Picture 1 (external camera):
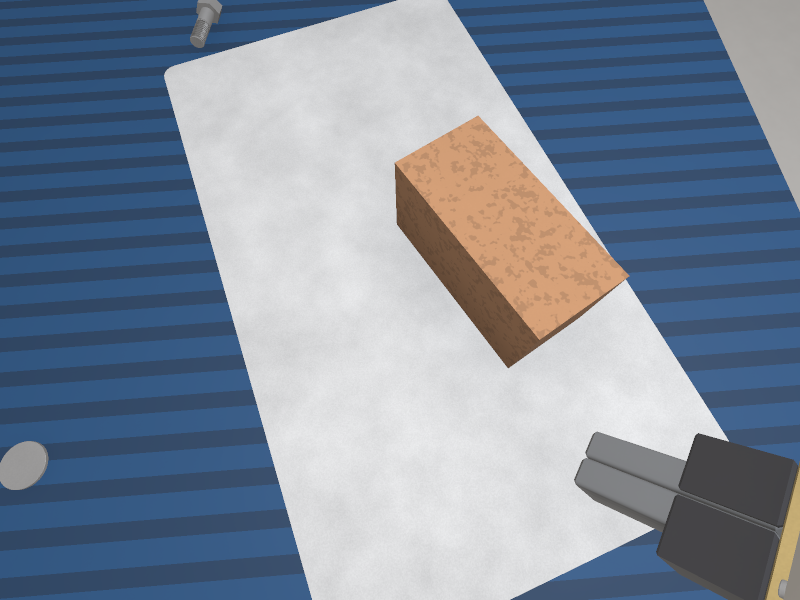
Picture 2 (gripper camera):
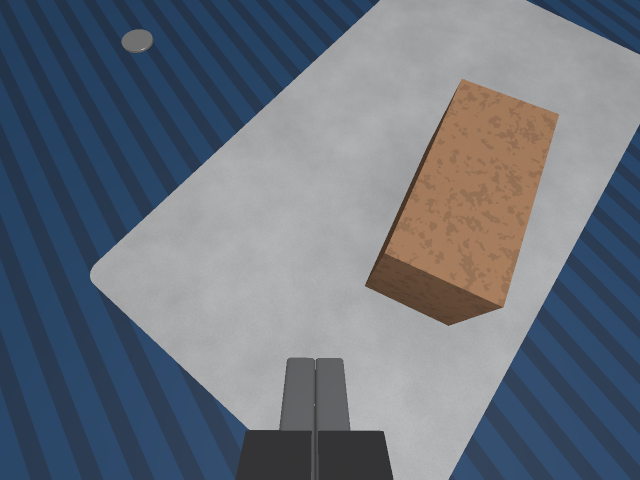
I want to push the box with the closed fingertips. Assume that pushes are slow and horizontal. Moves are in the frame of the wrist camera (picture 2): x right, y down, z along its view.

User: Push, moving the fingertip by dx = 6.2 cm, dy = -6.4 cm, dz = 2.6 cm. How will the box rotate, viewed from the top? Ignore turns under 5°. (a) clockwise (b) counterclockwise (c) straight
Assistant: c

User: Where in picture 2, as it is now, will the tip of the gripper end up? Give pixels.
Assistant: (429, 237)

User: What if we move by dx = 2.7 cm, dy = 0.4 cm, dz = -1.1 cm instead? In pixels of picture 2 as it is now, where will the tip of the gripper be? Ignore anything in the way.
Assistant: (377, 395)

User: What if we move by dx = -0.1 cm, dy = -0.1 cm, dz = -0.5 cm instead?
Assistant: (311, 377)

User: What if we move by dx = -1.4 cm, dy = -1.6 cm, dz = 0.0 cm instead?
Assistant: (284, 341)

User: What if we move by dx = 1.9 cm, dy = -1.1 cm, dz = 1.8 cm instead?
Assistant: (351, 339)
